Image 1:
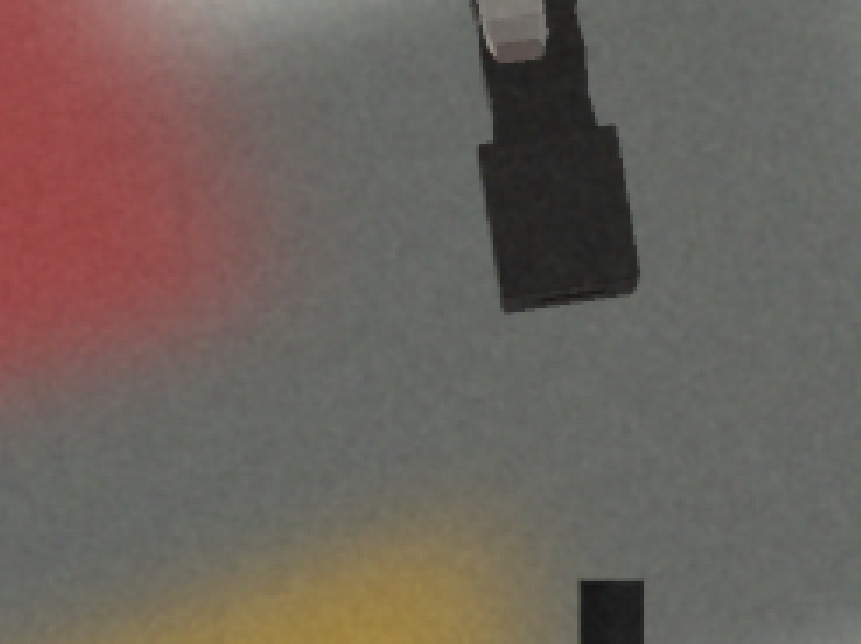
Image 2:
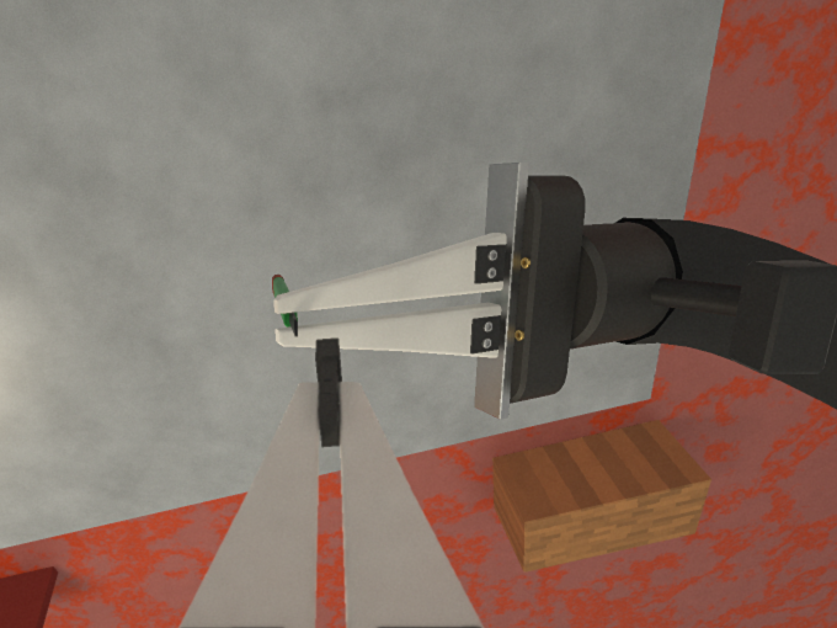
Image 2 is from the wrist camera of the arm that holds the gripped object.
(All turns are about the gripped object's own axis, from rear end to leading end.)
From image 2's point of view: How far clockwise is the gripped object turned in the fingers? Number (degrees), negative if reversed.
-5

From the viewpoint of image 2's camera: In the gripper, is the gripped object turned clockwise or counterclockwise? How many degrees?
counterclockwise, 5 degrees
